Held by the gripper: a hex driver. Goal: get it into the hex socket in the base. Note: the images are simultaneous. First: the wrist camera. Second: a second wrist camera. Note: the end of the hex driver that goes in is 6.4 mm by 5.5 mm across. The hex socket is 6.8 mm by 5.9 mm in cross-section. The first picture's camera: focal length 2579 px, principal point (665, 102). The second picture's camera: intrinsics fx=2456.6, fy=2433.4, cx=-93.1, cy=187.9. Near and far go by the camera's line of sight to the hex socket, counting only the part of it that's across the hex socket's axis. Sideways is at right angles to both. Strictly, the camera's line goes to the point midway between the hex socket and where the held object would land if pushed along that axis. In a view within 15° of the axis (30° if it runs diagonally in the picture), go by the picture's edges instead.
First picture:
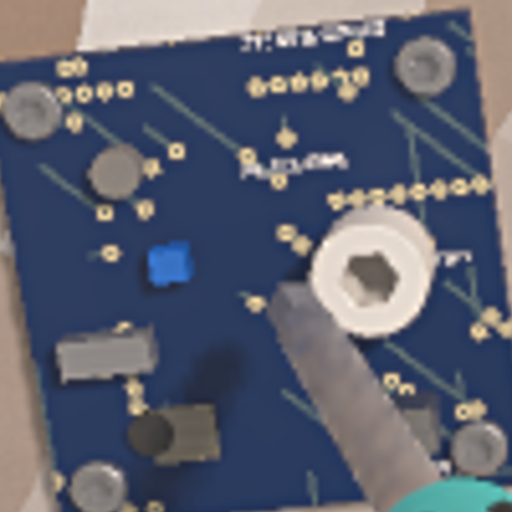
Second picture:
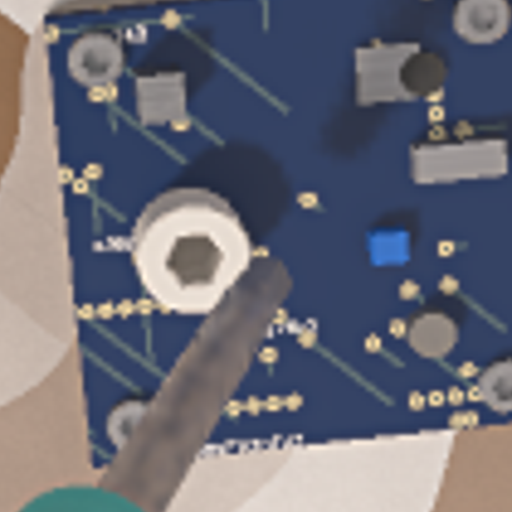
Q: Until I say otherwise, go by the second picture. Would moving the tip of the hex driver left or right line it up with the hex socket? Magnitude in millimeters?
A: 6 mm left
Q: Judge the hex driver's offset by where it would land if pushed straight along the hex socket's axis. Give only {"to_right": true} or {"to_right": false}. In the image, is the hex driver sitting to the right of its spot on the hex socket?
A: {"to_right": true}
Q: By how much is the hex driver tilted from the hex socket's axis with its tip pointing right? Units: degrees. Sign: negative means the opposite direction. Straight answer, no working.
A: 17
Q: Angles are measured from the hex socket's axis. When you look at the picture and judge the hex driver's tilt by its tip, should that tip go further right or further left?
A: The tip should go further left.
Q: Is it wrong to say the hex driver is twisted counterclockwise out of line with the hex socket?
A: Yes
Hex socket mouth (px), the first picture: (368, 281)
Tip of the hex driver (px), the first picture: (293, 308)
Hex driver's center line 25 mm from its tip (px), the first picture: (332, 370)
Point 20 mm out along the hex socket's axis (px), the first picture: (344, 336)
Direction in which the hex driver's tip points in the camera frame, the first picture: [-0.29, -0.17, 0.94]
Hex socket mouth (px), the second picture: (195, 259)
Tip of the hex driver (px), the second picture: (265, 279)
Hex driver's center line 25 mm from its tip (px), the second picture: (222, 348)
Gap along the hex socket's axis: 9 mm
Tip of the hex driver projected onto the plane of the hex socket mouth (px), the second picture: (255, 257)
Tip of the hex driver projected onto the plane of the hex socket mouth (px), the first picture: (306, 283)
